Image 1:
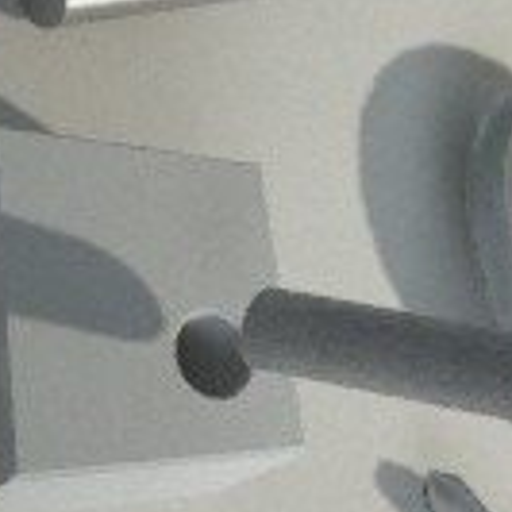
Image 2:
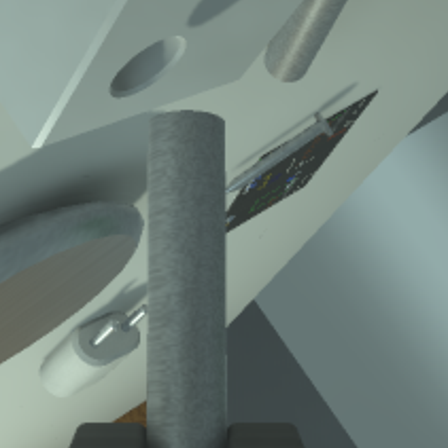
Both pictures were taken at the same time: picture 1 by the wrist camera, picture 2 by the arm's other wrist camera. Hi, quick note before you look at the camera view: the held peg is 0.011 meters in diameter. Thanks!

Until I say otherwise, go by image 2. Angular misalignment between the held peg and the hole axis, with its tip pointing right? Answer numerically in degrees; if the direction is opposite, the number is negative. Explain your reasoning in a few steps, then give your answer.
Tip at (186, 123)
30 mm back along its center line: (186, 331)
If it were straight, that would be at (307, 295)
The difference has a component of 119.0 px left
At about 7.21 px/mm, that's 119.0 / 7.21 = 16.5 mm
Its back end leans asin(16.5 / 30) = 33° that way, so its tip points right
So: 33

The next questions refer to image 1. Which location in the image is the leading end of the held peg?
(263, 327)

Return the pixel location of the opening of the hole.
(214, 353)

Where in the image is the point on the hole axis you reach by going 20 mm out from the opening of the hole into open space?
(311, 303)

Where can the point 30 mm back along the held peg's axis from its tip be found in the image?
(465, 366)

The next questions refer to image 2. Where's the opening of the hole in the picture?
(148, 67)

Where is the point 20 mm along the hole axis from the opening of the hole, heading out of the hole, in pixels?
(226, 179)

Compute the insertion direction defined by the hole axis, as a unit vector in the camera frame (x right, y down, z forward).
[-0.56, -0.82, 0.12]

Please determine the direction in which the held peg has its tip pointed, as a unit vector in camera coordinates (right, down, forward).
[0.00, -0.99, 0.13]

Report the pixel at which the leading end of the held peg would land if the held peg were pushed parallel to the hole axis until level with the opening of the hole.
(148, 69)

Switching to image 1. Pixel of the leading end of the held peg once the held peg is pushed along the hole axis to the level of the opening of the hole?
(217, 351)
